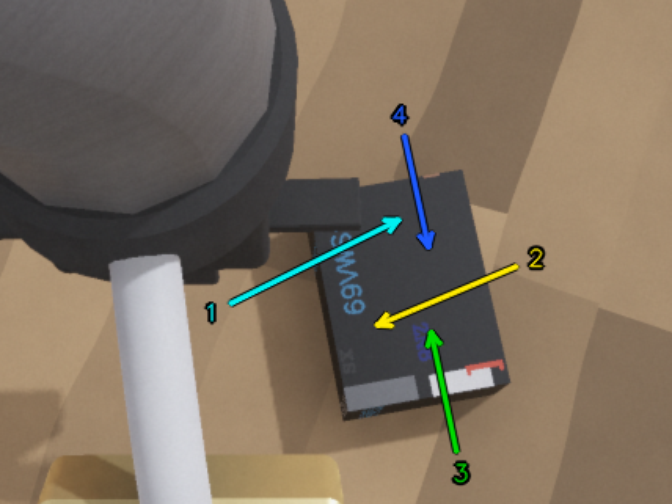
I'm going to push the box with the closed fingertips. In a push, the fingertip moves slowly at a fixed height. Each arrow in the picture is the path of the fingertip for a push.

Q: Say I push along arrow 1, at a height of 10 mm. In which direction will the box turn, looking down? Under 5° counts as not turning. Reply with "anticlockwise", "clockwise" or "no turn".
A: clockwise
